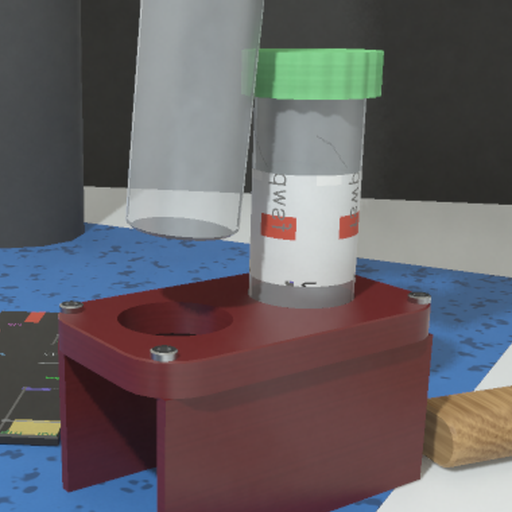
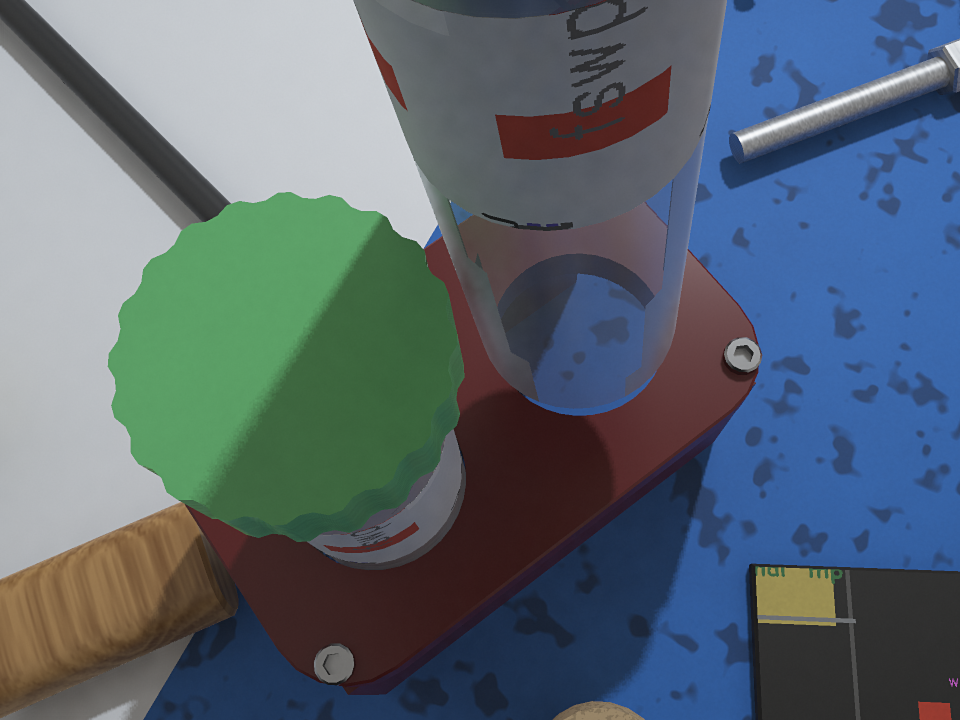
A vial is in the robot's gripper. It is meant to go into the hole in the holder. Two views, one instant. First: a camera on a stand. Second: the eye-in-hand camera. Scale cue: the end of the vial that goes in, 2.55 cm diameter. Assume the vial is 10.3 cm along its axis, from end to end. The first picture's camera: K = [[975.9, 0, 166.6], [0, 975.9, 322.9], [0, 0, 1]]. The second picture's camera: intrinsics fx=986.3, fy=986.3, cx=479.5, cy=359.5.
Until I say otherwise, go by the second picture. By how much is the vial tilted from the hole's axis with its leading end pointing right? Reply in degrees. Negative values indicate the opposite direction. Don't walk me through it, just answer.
5
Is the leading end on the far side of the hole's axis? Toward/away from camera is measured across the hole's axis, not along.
No
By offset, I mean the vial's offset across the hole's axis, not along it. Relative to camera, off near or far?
Near
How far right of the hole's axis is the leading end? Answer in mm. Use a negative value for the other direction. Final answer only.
0
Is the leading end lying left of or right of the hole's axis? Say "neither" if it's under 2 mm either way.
neither
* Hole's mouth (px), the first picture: (175, 318)
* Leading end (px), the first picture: (182, 228)
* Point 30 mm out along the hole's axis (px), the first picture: (176, 185)
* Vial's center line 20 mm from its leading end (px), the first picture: (190, 138)
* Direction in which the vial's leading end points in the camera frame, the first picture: [-0.08, 0.95, 0.31]
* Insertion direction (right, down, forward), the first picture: [0.00, 0.95, 0.30]
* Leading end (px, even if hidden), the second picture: (576, 317)
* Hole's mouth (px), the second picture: (578, 332)
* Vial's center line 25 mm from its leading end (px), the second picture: (567, 232)
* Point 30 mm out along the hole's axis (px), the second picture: (589, 247)
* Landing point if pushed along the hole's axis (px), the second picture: (571, 364)
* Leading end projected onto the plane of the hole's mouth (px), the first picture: (181, 311)
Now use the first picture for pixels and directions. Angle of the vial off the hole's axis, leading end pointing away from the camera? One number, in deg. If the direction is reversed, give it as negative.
1
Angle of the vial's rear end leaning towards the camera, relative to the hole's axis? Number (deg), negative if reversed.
1
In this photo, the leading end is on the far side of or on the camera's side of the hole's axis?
Far side
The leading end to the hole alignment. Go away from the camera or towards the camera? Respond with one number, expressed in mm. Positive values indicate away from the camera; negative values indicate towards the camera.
-5
